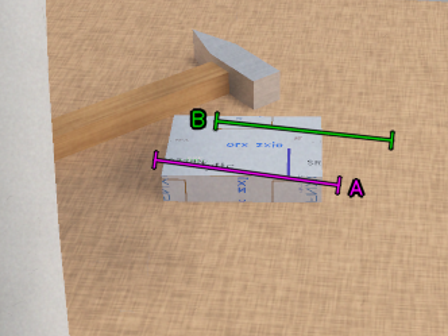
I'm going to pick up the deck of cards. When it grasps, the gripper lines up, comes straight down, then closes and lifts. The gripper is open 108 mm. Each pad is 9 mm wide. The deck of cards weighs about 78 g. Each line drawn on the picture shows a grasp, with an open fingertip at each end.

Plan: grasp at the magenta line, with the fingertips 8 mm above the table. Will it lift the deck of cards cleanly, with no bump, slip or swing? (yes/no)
yes
